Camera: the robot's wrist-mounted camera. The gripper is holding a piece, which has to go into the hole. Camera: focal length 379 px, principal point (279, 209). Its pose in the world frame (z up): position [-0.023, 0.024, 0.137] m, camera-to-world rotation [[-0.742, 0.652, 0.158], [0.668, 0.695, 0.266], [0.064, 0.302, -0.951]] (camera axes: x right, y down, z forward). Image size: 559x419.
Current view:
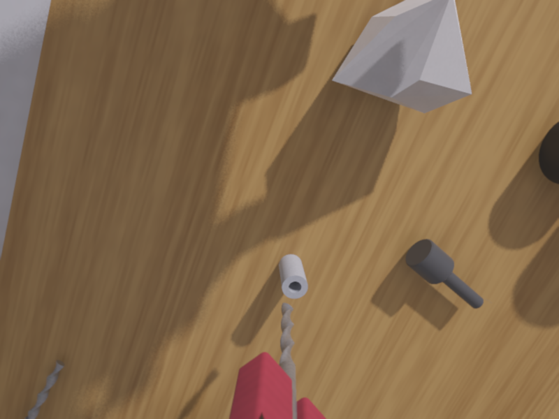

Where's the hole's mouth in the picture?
(294, 287)

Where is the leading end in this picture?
(287, 306)

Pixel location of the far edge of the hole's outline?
(295, 292)

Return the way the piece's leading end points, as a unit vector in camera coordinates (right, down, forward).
[0.02, -0.21, 0.98]

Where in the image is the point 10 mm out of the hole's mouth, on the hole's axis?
(298, 302)

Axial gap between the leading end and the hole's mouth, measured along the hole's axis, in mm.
7.4 mm

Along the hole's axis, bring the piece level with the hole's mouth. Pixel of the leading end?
(285, 295)

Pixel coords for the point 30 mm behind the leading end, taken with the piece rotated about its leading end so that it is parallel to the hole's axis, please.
(297, 368)

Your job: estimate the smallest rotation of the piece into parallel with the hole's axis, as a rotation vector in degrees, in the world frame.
[-8, 0, 0]

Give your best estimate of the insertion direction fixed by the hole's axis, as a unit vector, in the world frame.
[0.00, 0.00, -1.00]

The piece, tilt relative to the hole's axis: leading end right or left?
Right

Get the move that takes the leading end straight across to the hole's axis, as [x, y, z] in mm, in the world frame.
[-4.5, -0.1, 0.0]

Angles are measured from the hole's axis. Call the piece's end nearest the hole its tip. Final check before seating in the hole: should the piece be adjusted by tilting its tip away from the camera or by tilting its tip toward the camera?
It should be adjusted by tilting its tip 6.4° toward the camera.

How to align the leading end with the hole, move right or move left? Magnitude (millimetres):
Right, 3.7 mm

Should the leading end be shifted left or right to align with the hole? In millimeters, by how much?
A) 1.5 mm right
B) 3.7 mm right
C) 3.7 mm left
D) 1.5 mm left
B

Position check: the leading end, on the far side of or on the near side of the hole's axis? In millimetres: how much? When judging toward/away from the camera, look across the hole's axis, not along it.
Far side, 2.5 mm

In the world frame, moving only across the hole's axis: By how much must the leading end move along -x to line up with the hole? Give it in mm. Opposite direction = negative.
4.5

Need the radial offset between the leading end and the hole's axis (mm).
4.5 mm
